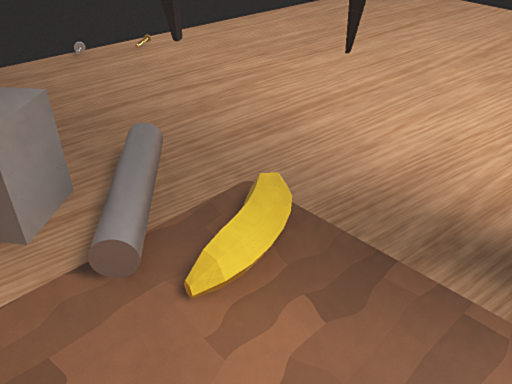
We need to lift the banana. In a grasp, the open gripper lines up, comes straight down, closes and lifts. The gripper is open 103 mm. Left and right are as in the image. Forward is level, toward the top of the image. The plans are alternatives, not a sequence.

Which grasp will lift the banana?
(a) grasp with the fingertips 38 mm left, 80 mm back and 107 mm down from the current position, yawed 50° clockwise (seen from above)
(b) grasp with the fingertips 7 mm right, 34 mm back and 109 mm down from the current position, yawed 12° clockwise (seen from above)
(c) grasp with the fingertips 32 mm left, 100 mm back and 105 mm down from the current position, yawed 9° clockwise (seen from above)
(b)
